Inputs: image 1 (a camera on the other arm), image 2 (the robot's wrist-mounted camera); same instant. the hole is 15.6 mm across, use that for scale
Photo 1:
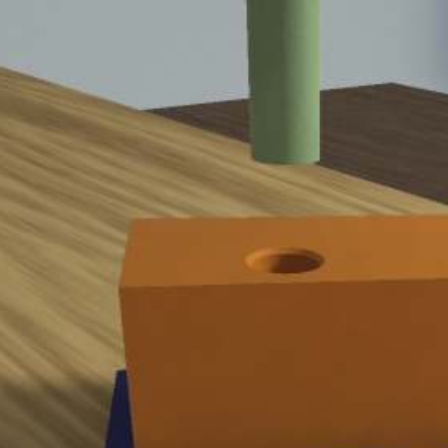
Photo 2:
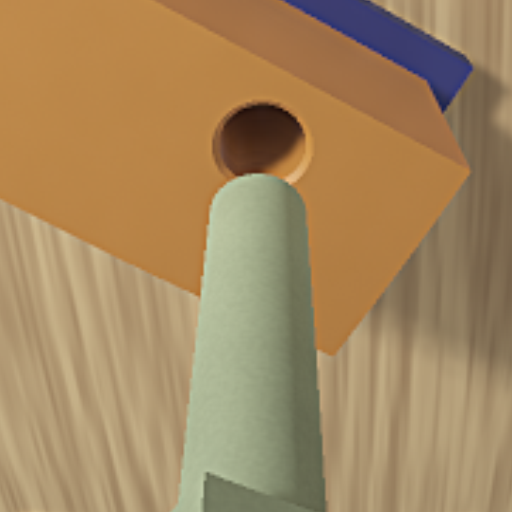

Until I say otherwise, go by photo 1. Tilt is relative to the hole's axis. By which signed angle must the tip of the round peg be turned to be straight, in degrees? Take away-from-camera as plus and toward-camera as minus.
+2.1°

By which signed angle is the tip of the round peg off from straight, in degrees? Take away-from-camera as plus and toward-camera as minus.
-2.1°

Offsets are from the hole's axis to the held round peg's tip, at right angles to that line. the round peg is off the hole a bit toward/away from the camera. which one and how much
away, 1.2 mm
